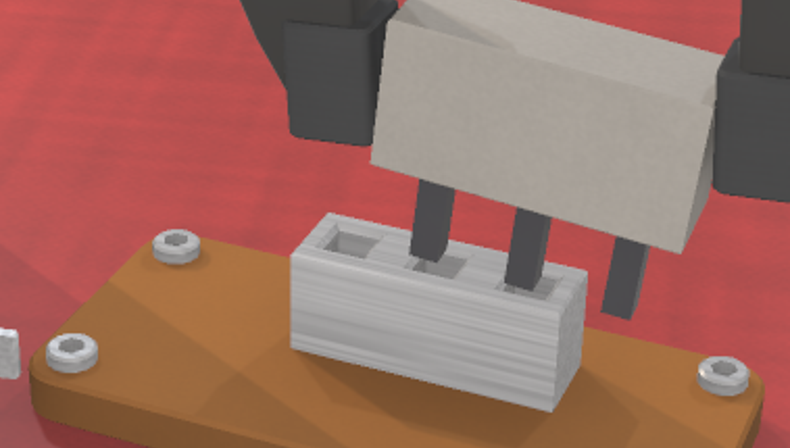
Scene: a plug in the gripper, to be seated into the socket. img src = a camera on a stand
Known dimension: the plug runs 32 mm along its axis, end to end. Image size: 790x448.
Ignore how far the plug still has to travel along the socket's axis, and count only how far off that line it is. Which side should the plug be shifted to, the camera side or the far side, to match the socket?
The far side, 11.5 mm.
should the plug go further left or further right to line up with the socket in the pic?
further left
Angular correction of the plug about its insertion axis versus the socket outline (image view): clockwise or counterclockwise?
clockwise
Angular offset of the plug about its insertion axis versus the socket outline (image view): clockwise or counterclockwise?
counterclockwise
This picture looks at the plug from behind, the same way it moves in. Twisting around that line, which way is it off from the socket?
Counterclockwise.
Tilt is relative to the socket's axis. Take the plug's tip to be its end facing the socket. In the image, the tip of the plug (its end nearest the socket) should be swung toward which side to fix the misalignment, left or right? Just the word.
right
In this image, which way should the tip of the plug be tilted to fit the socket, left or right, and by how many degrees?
Right, 5 degrees
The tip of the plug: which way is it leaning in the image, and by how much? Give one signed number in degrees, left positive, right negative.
5°
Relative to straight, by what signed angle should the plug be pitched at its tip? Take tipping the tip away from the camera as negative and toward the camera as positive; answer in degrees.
+2°
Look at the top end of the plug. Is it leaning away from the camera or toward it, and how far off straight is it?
Toward the camera, 2 degrees
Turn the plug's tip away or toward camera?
toward
